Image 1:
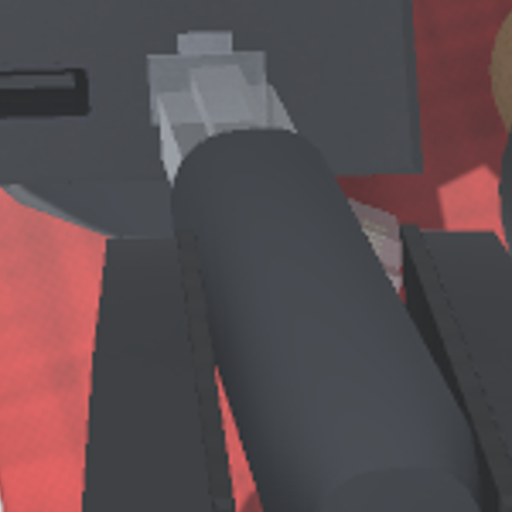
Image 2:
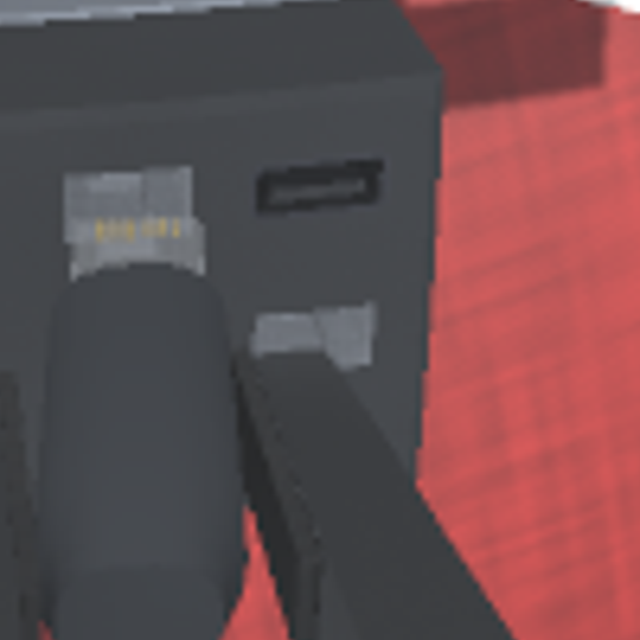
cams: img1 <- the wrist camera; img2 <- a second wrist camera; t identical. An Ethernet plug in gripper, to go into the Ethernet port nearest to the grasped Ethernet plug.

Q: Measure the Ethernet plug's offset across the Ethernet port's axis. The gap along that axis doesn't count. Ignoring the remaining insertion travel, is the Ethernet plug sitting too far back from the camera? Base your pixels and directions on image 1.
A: No.
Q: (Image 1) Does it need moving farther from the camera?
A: Yes.
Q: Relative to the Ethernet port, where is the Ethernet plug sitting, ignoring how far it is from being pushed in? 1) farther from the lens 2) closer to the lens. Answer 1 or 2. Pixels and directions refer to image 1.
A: 2
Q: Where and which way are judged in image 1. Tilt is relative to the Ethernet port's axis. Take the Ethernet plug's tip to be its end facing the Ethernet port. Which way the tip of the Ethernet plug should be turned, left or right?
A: It should be turned to the right.
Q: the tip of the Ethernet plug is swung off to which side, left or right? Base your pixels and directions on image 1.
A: left
